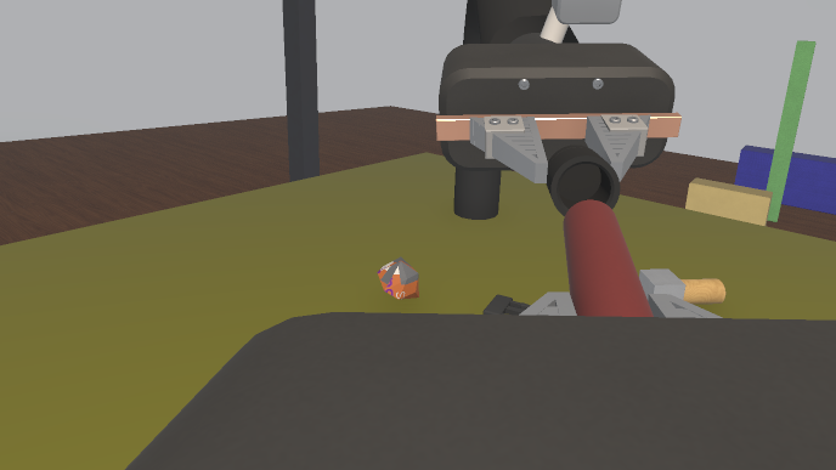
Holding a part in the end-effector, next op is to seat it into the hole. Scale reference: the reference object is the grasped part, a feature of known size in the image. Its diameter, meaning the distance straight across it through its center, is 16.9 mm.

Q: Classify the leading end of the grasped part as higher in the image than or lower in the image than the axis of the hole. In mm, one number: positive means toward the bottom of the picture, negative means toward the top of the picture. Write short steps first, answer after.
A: Tip at (590, 225), hole at (585, 189)
Gap along the axis ≈ 20.3 mm
Pushed straight in, it lands at (580, 207)
Its miss has a component of 18.2 px toward the bottom of the picture
Scale that way ≈ 2.74 px/mm
Offset = 18.2 / 2.74 = 6.6 mm
Answer: 6.6
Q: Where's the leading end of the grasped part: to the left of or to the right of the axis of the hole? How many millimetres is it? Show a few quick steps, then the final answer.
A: Tip at (590, 225), hole at (585, 189)
Gap along the axis ≈ 20.3 mm
Pushed straight in, it lands at (580, 207)
Its miss has a component of 4.4 px to the left
Scale that way ≈ 2.83 px/mm
Offset = 4.4 / 2.83 = 1.6 mm
Answer: Left, 1.6 mm
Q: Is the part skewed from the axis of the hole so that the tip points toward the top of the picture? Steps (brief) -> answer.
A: Tip at (590, 225)
30 mm back along its center line: (600, 270)
If it were straight, that would be at (609, 260)
The difference has a component of 11.0 px toward the bottom of the picture
At about 3.68 px/mm, that's 11.0 / 3.68 = 3.0 mm
Its rear end leans asin(3.0 / 30) = 6° that way, so its tip points toward the top of the picture
Answer: Yes
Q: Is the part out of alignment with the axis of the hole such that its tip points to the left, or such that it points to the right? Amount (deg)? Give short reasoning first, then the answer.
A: Tip at (590, 225)
30 mm back along its center line: (600, 270)
If it were straight, that would be at (609, 260)
The difference has a component of 8.5 px to the left
At about 3.9 px/mm, that's 8.5 / 3.9 = 2.2 mm
Its rear end leans asin(2.2 / 30) = 4° that way, so its tip points to the right
Answer: Right, 4°
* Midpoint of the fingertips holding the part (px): (607, 311)
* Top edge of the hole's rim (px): (586, 164)
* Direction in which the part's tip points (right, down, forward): [0.08, -0.29, 0.95]
